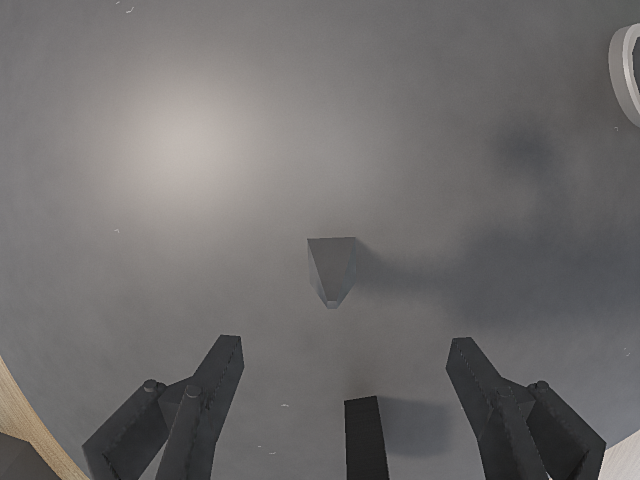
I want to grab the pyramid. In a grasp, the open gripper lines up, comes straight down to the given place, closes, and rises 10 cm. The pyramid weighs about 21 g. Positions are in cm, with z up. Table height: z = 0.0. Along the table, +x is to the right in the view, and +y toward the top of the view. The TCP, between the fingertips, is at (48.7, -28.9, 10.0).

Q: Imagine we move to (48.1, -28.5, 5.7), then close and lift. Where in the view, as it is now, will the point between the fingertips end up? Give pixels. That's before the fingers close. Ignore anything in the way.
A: (332, 298)

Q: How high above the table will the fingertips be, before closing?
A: 5.7 cm

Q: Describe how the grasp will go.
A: It's held firmly, and lifts cleanly.
